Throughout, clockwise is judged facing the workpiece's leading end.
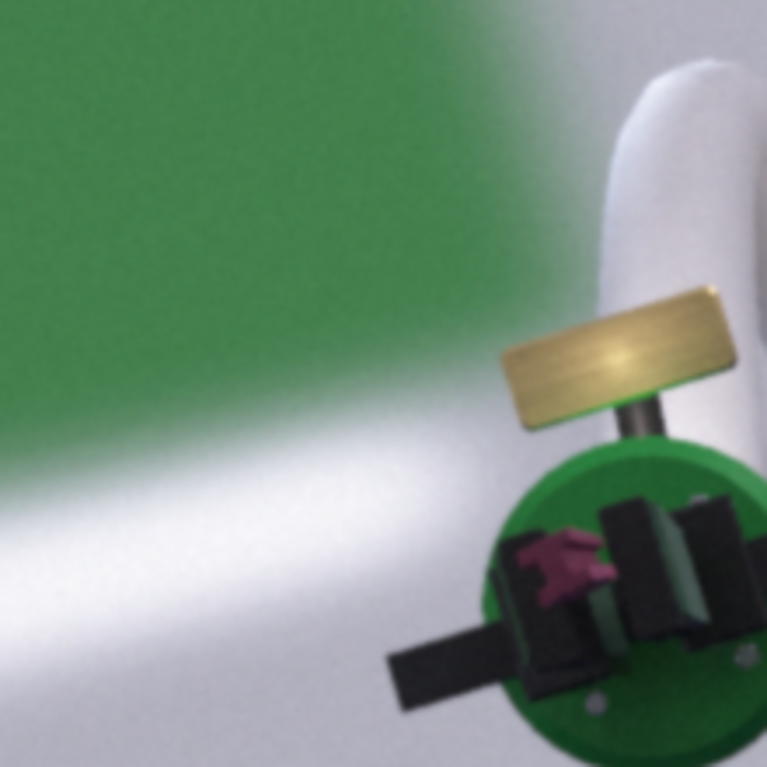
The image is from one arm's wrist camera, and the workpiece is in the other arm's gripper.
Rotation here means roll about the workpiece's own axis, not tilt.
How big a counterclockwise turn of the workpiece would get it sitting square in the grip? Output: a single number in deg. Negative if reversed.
-11.3
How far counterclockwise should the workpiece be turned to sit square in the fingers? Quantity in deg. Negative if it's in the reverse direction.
-11.3
